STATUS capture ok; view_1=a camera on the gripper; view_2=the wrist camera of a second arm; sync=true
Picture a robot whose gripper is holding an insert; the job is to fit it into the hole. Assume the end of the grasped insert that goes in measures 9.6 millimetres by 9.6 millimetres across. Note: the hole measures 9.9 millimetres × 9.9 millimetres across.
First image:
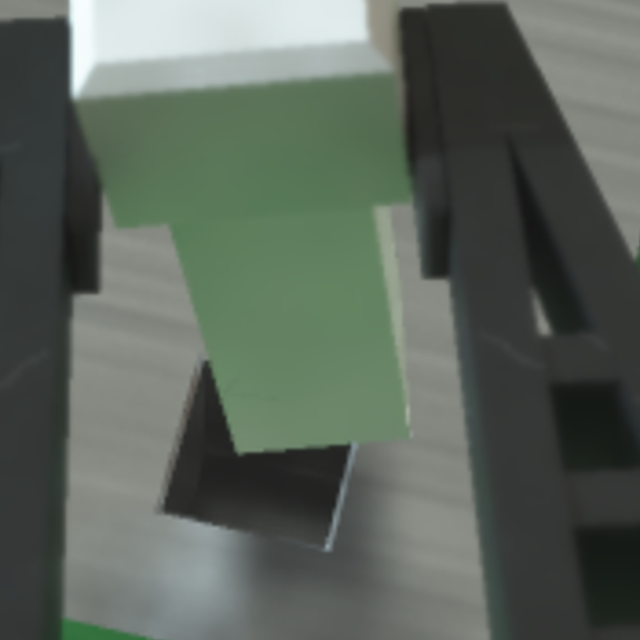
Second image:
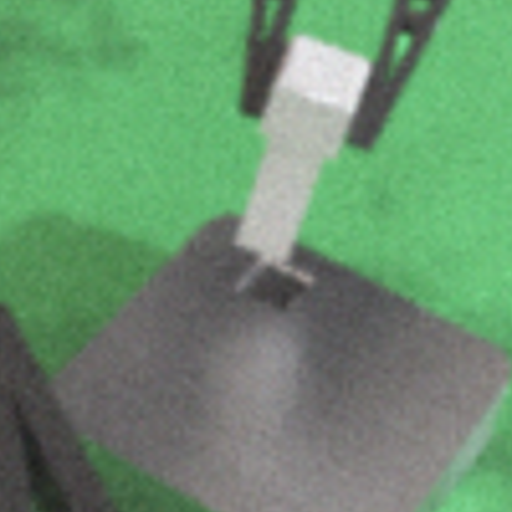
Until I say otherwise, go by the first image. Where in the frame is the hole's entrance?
(264, 449)

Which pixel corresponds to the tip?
(319, 367)

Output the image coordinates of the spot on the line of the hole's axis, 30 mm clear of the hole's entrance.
(270, 224)

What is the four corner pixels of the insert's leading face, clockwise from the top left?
(231, 297), (400, 282), (410, 438), (237, 453)

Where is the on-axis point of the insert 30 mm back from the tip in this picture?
(258, 87)

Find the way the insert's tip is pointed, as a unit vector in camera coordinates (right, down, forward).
[0.05, 0.47, 0.88]

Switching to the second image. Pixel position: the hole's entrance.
(275, 284)

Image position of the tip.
(267, 234)

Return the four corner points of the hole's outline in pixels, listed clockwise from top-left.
(265, 257), (310, 281), (284, 311), (238, 287)

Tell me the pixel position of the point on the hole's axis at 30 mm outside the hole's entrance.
(295, 165)

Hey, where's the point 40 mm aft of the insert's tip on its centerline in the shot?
(320, 79)

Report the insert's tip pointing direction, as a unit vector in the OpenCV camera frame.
[-0.09, 0.55, 0.83]

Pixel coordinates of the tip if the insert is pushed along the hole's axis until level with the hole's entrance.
(259, 280)

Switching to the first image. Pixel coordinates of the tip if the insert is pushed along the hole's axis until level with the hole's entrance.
(314, 447)

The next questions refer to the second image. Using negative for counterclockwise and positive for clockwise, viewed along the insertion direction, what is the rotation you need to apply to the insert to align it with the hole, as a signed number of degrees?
+16°

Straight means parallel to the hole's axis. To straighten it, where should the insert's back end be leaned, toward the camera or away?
It should be leaned away from the camera.

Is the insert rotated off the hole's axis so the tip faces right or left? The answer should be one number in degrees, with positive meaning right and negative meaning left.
-7

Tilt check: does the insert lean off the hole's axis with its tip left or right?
Left
